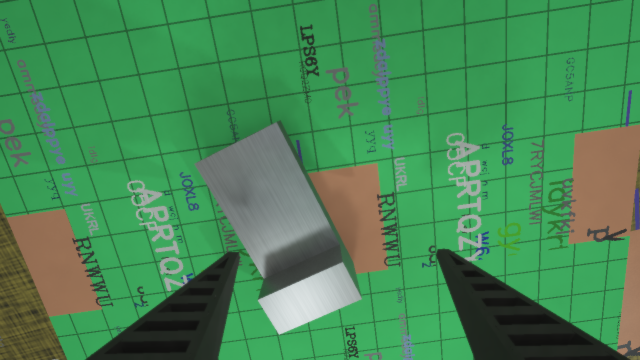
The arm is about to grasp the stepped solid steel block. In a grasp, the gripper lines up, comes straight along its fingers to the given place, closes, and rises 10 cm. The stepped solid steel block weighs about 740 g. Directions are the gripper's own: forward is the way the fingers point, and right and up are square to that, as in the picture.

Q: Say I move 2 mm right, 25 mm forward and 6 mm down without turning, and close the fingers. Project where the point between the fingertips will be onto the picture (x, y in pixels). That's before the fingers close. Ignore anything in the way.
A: [338, 229]

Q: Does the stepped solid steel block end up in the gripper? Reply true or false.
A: false

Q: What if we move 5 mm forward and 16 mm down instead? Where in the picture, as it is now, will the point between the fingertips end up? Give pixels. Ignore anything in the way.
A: [336, 270]

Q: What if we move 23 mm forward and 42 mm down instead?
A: [334, 280]
